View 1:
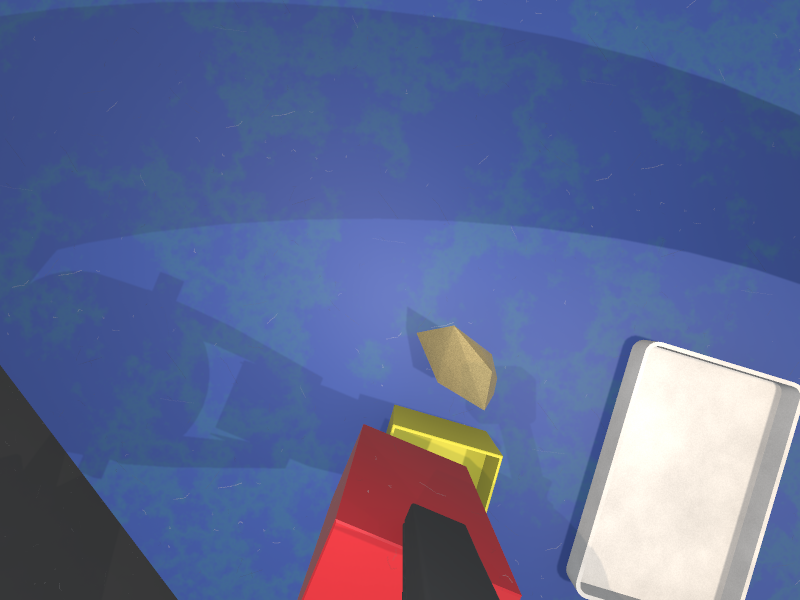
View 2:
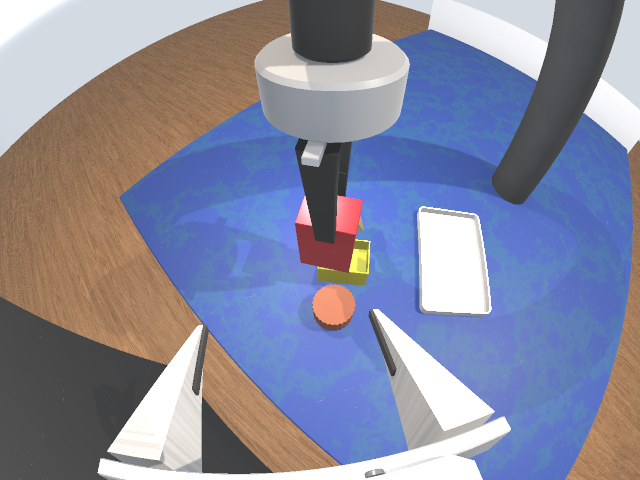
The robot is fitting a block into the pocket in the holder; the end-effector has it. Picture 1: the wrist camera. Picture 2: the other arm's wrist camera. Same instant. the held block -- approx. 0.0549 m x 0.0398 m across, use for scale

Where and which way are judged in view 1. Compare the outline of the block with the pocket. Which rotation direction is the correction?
Counterclockwise
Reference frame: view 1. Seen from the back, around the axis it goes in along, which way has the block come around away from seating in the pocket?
Clockwise
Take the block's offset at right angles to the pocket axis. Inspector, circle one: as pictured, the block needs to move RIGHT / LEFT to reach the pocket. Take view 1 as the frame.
Right
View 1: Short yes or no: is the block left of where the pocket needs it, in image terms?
Yes
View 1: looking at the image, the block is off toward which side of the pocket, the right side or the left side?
the left side
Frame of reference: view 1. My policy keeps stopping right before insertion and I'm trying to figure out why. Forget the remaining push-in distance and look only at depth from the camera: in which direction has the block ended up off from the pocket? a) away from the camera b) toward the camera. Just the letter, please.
b
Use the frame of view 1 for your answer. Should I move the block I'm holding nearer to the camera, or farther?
I should move it farther.
